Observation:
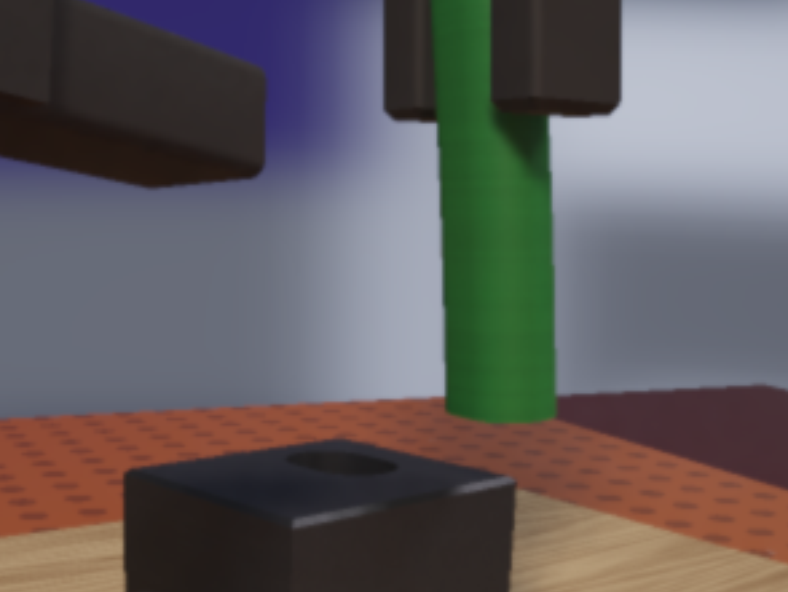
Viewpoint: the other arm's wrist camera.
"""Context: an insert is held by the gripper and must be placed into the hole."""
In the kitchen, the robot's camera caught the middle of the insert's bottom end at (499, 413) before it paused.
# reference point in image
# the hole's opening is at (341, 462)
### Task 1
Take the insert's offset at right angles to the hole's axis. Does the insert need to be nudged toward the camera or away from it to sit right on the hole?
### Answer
Away from it
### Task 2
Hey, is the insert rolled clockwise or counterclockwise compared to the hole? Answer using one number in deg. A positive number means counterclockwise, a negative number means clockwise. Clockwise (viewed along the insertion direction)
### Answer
-16
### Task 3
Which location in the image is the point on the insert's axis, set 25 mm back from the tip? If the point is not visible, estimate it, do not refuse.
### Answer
(497, 263)
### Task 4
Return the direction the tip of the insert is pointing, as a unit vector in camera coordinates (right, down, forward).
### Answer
[0.05, 0.99, 0.16]
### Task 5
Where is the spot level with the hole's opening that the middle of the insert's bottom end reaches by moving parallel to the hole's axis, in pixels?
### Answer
(496, 485)
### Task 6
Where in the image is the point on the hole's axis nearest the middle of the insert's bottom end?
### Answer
(343, 394)
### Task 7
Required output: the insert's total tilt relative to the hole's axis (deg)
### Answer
3
